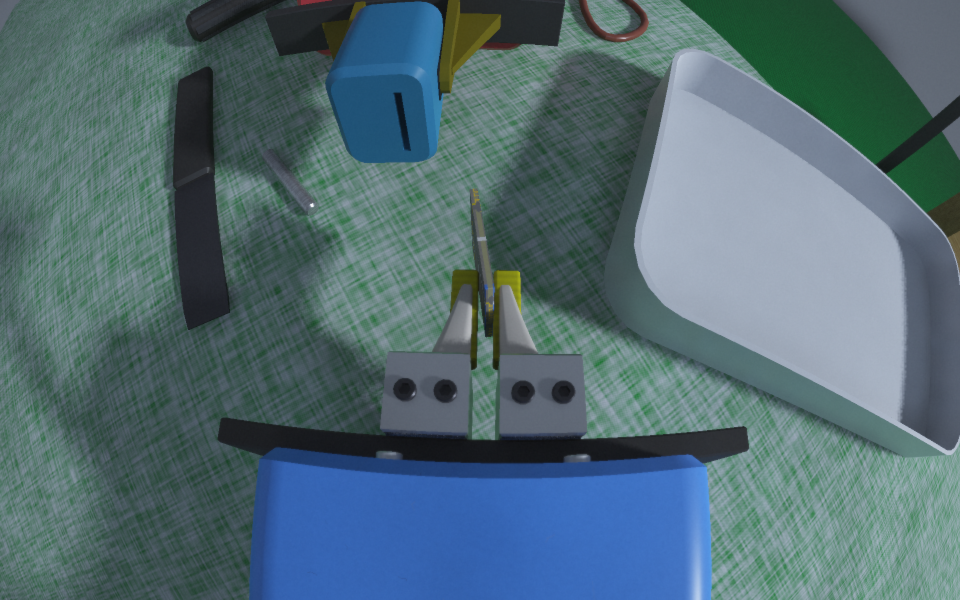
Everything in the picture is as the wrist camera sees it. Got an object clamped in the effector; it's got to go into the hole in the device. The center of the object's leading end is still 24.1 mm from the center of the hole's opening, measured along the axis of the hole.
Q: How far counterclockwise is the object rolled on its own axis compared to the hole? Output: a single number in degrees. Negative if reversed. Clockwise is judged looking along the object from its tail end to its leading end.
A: 1

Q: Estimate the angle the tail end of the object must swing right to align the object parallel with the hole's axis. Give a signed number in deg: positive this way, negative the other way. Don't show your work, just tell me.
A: -7

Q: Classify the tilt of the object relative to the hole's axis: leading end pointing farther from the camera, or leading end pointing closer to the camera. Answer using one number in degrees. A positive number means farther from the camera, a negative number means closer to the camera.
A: 10

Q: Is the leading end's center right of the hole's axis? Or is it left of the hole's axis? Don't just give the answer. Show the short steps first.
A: Leading end at [474, 218], hole at [402, 123]
Gap along the axis ≈ 24.1 mm
Pushed straight in, it lands at [476, 156]
Its miss has a component of 77.5 px right
Scale that way ≈ 3.28 px/mm
Offset = 77.5 / 3.28 = 23.6 mm
Answer: Right

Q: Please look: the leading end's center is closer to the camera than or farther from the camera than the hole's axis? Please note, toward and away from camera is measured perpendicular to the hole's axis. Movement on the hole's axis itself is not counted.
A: Farther

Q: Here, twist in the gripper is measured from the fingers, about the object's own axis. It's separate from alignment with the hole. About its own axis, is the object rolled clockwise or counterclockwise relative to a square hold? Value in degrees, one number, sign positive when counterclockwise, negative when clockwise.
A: 1
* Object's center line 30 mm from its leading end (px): [488, 308]
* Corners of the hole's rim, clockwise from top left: [392, 92], [401, 92], [411, 151], [403, 151]
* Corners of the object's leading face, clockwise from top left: [469, 188], [477, 187], [478, 244], [472, 245]
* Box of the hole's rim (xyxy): [392, 92, 411, 151]
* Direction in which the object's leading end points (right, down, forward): [-0.12, -0.85, 0.52]
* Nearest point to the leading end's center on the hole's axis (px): [390, 186]
